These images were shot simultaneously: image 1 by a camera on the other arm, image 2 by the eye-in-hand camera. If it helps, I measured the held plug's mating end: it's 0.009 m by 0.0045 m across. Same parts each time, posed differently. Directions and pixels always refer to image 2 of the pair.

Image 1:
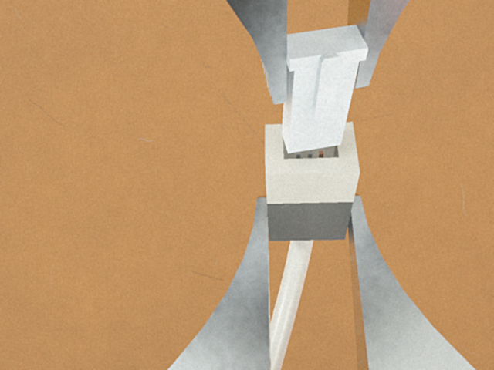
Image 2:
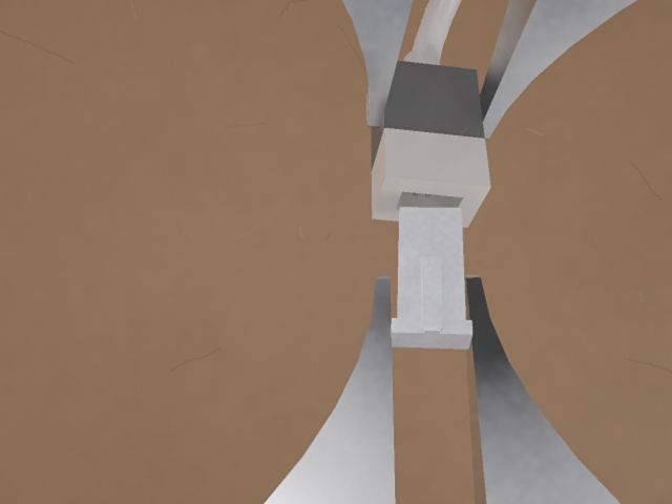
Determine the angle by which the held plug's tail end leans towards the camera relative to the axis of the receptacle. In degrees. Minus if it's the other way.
+0.6

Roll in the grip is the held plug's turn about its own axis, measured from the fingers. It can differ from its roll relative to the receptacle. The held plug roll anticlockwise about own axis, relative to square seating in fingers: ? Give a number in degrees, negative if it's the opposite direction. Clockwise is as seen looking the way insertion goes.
0.0

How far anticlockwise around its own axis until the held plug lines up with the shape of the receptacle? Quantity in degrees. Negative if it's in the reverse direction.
-11.7
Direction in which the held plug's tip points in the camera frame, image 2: [0.07, -0.86, 0.51]

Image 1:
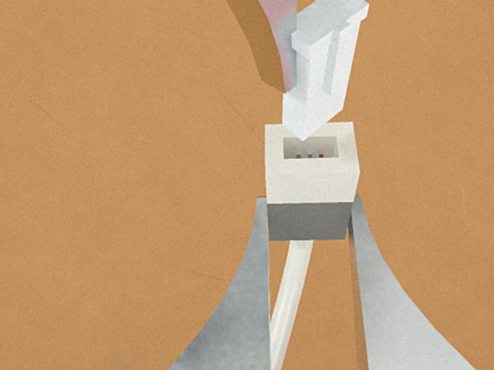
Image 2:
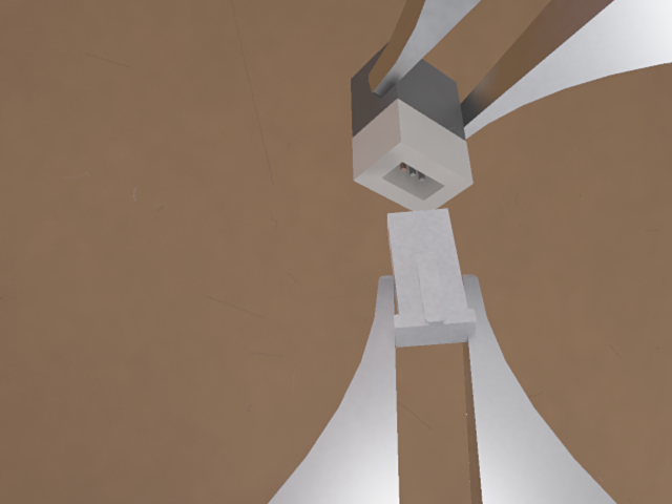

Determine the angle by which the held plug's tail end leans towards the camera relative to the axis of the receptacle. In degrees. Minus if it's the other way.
+4.1

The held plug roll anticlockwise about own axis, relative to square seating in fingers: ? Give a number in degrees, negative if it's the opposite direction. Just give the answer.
+0.7

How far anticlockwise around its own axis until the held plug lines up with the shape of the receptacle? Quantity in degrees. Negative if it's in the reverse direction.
-42.8
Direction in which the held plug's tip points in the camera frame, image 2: [-0.04, -0.78, 0.62]
